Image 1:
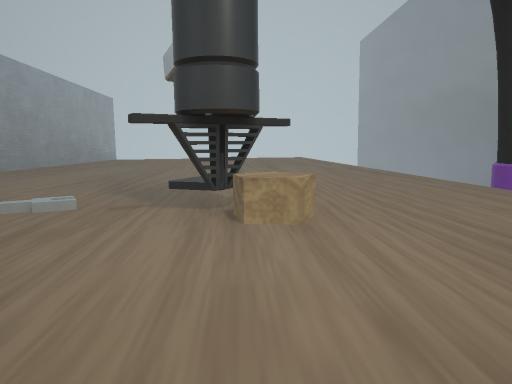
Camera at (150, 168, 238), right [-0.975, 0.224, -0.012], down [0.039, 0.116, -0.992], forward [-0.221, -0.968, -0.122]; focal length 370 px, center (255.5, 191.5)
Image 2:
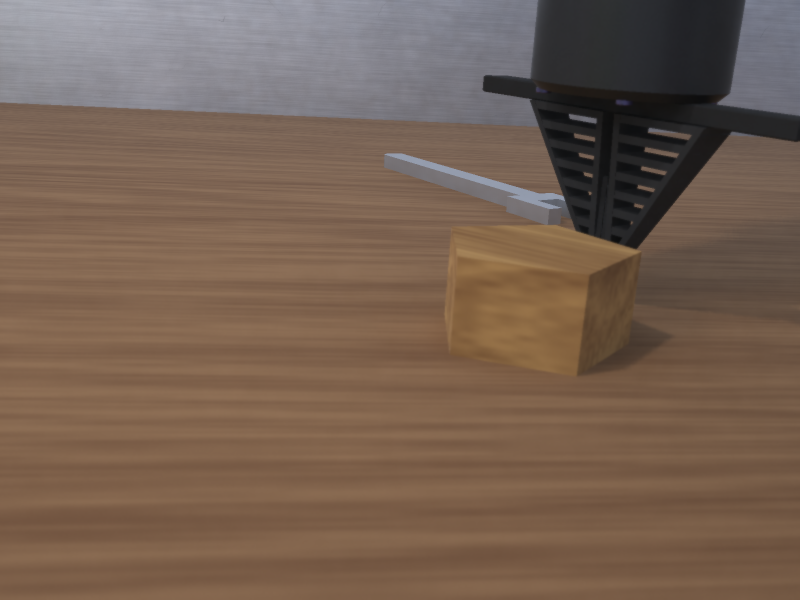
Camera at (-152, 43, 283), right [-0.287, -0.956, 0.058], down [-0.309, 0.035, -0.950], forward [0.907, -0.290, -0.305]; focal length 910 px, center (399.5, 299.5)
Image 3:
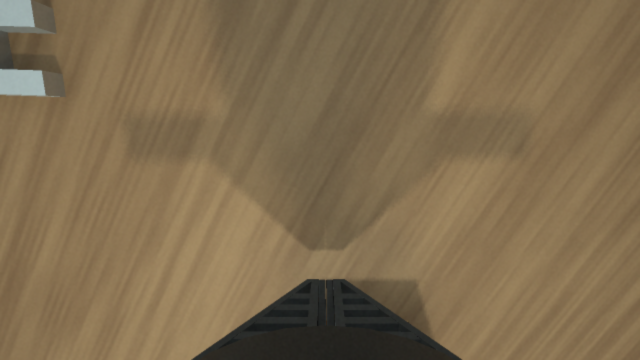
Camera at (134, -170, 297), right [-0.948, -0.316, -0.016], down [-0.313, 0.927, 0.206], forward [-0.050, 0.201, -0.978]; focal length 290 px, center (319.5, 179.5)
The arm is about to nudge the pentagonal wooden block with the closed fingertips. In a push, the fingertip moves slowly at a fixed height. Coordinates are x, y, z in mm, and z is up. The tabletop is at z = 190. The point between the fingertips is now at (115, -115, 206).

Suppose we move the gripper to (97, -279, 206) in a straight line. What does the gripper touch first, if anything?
Nothing
